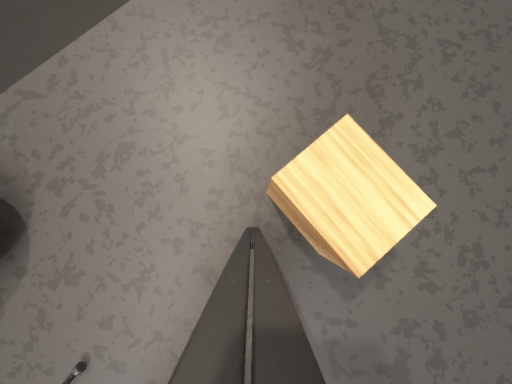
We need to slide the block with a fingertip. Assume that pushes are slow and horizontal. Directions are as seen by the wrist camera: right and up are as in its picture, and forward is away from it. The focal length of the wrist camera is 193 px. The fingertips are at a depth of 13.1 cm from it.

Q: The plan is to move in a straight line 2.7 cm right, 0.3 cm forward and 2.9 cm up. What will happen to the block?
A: It slides, and turns clockwise by about 15° (seen from above).

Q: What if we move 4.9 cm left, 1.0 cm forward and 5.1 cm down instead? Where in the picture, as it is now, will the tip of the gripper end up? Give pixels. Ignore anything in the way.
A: (186, 295)
